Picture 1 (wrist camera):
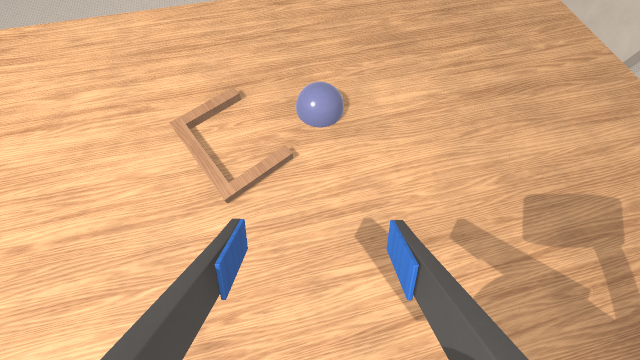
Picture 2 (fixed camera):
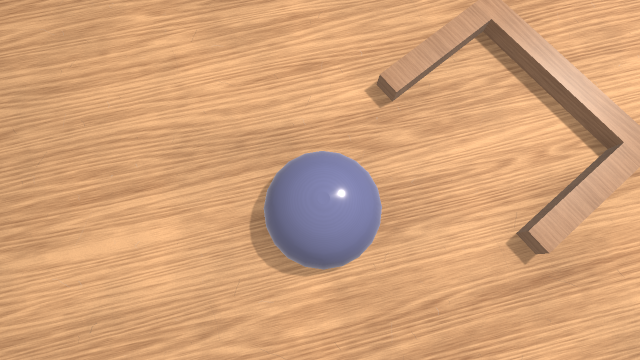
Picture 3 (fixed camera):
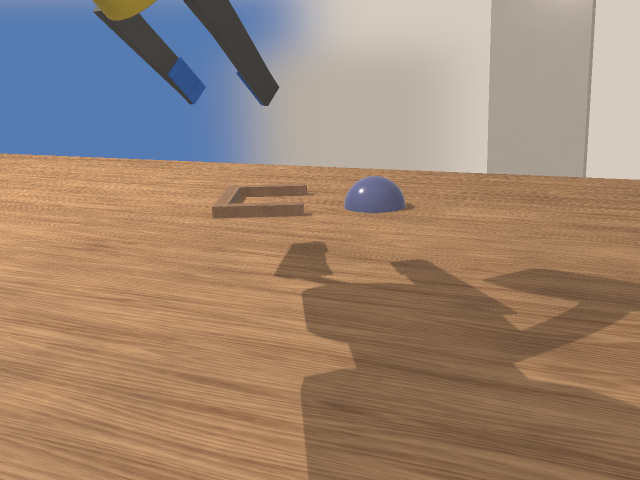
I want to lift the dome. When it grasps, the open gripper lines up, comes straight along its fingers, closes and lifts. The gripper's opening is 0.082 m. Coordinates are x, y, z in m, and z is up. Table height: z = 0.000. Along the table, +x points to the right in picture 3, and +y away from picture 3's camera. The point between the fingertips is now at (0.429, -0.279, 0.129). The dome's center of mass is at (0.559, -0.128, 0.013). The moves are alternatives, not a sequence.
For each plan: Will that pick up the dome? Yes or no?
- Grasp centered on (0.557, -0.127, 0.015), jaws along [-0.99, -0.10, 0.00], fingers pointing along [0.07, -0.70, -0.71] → Yes
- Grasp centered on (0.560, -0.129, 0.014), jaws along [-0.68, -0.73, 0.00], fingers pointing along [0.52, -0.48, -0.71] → Yes
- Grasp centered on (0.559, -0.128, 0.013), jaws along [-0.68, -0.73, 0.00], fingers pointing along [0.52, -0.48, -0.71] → Yes
